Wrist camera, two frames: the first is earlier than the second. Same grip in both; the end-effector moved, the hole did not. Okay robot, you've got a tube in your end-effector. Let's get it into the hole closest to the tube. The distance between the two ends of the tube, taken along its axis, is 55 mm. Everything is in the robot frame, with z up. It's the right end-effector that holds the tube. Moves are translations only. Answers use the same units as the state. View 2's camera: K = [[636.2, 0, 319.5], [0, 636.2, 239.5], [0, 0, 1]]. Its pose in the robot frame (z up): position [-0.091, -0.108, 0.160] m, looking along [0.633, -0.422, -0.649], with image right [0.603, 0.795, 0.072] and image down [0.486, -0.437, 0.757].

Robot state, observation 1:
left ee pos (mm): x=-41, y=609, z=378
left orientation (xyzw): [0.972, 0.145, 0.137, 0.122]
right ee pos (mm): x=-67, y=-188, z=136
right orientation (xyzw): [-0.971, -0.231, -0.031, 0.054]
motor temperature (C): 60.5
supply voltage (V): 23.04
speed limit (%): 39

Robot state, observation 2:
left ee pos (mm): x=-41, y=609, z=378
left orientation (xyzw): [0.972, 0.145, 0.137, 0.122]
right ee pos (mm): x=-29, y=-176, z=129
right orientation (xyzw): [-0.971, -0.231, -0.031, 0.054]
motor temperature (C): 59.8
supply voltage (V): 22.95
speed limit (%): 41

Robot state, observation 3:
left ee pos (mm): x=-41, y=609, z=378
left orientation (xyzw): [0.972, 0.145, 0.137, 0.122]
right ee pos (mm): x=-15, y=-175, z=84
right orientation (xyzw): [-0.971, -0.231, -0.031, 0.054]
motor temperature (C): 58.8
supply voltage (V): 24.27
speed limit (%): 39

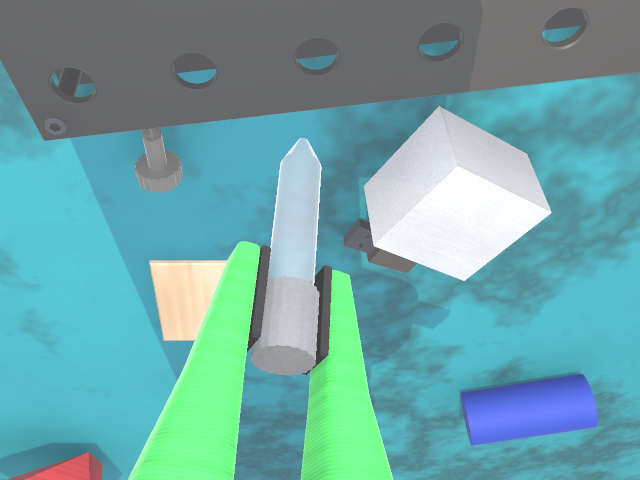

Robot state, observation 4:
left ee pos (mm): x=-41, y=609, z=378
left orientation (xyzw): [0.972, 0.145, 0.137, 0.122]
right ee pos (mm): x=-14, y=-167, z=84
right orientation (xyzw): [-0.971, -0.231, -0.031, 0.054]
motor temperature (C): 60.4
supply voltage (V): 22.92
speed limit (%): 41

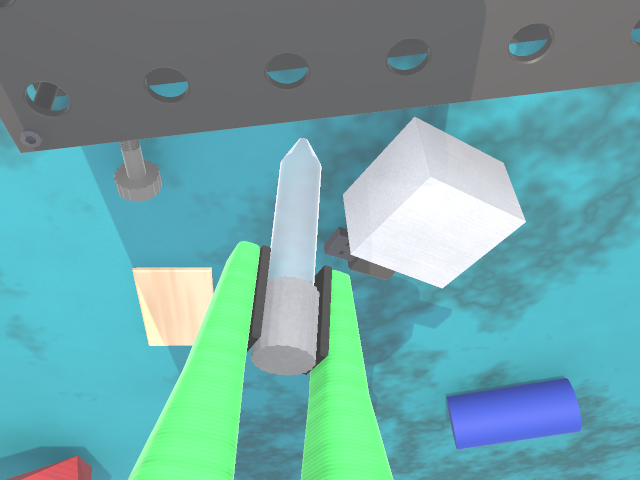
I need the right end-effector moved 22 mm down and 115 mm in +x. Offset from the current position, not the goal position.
x=115, y=0, z=-22
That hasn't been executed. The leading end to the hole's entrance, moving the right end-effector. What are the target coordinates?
x=-17, y=-168, z=61
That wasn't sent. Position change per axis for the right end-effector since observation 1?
x=53, y=21, z=-52
